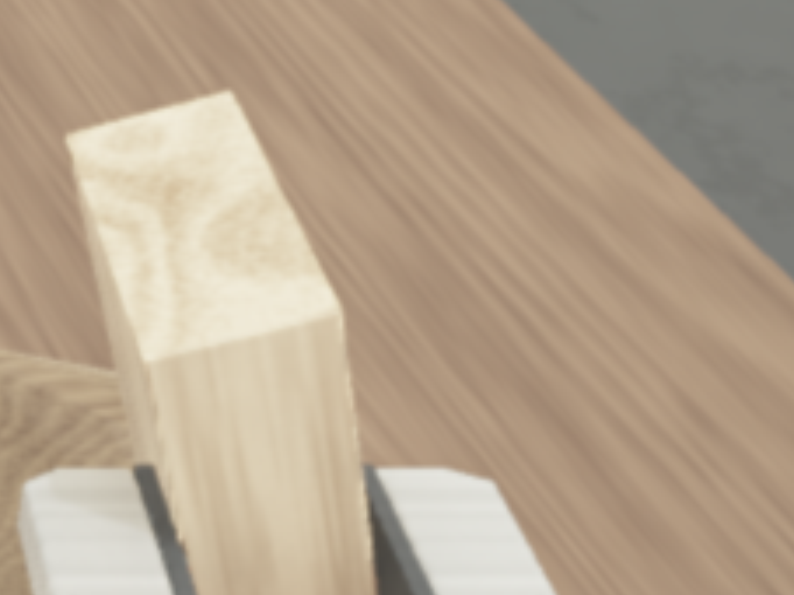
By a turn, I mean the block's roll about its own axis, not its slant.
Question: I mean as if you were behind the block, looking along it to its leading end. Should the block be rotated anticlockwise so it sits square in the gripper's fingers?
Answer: No
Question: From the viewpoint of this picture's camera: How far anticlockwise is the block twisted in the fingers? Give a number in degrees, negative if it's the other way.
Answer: 18
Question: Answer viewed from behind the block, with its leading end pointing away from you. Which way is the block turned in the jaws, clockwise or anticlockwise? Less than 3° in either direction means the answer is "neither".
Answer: Anticlockwise
